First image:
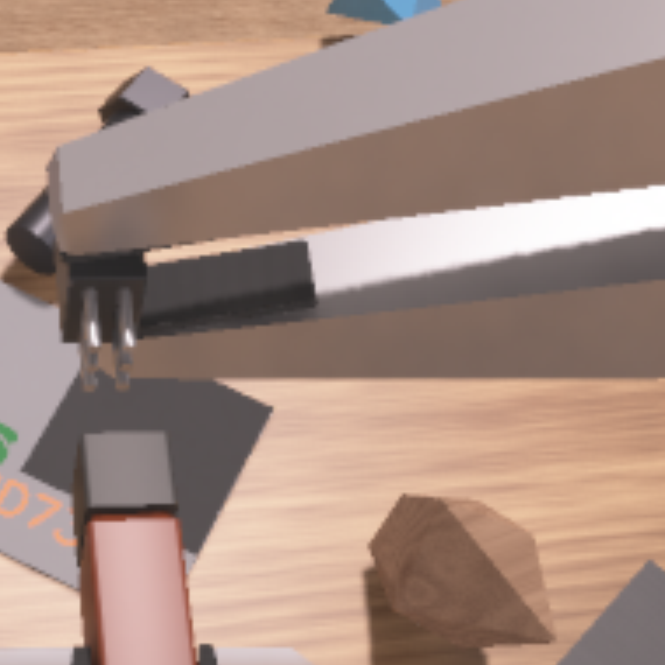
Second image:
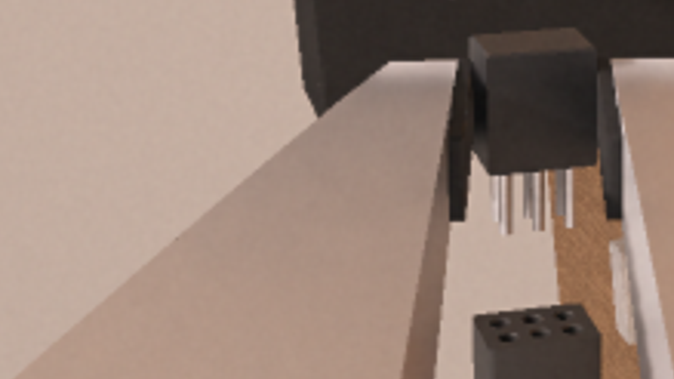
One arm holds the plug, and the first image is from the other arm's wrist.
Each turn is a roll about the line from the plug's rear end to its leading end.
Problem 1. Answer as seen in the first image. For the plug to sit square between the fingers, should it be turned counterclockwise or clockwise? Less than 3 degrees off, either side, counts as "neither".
counterclockwise
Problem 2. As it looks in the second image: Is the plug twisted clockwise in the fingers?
no
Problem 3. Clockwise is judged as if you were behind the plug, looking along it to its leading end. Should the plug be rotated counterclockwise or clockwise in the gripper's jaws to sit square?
clockwise
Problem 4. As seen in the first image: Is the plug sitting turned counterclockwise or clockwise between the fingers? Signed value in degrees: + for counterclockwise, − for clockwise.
-14
